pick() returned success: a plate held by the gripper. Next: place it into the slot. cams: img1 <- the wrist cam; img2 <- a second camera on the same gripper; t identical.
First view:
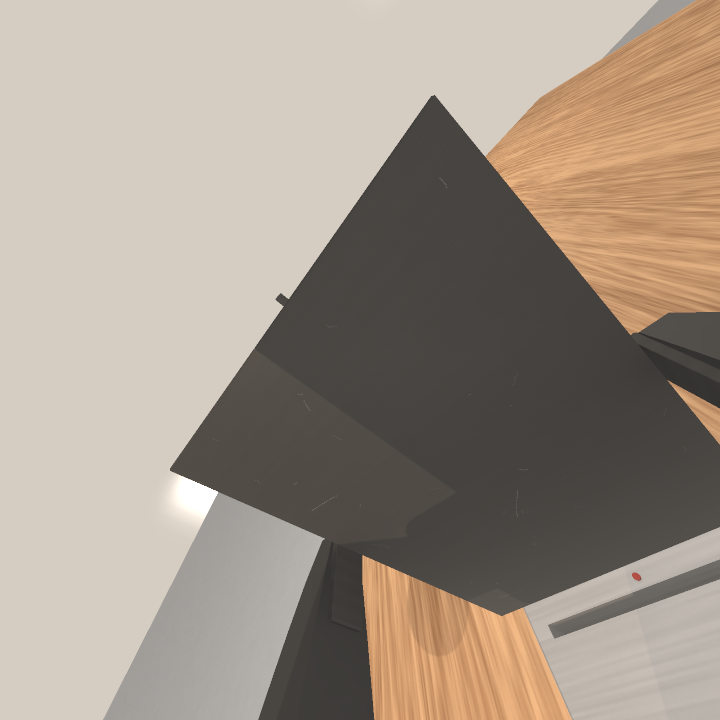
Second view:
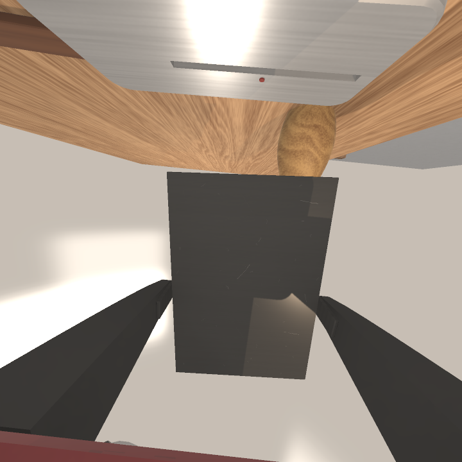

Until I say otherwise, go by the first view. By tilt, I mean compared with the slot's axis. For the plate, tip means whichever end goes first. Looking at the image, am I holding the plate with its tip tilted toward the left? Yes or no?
No
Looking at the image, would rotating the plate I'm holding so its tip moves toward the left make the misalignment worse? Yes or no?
No
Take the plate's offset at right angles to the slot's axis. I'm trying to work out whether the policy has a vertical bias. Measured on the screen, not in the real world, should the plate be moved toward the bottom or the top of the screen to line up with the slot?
Top
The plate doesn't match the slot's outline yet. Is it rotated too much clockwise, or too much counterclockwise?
It's rotated too much clockwise.
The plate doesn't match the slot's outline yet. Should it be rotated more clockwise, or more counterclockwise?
It should be rotated more counterclockwise.
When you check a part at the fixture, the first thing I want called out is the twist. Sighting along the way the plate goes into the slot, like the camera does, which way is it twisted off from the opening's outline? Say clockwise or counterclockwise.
clockwise
